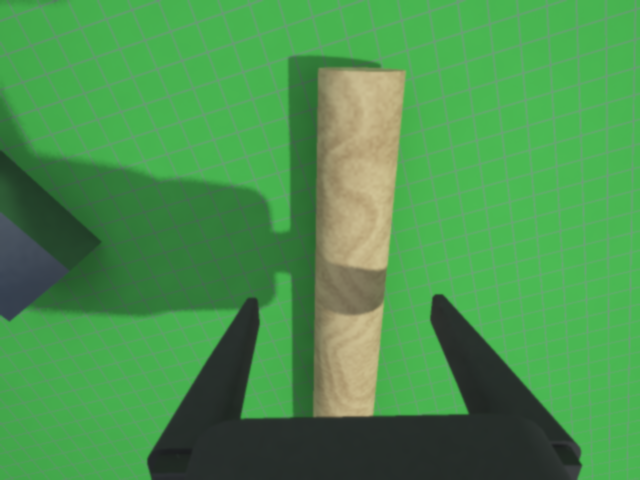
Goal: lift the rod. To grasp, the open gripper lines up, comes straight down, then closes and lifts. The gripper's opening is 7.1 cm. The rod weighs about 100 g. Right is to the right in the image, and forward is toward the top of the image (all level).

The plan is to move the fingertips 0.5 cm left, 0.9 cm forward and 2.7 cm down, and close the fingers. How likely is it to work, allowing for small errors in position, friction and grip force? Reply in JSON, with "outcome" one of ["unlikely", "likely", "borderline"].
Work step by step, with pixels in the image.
Open fingertips: (254, 261) and (408, 258)
Their height above the table: 0.8 cm
Way in: clear.
The fingers overlap it by 2.3 cm from their tips.
Width at the pads: 3.1 cm
Once gripped, the pads press on it head-on.
Weight: about 100 g
Center of mass: (348, 314), 2.5 cm horizontally from the middle of where it's gripped
The pads can hold that.
Answer: {"outcome": "likely"}
